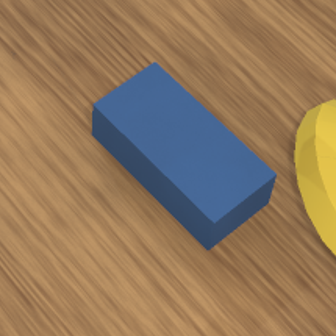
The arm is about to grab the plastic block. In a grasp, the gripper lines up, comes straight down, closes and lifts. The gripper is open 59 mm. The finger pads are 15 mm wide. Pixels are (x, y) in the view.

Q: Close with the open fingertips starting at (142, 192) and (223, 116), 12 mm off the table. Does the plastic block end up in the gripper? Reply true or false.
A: true
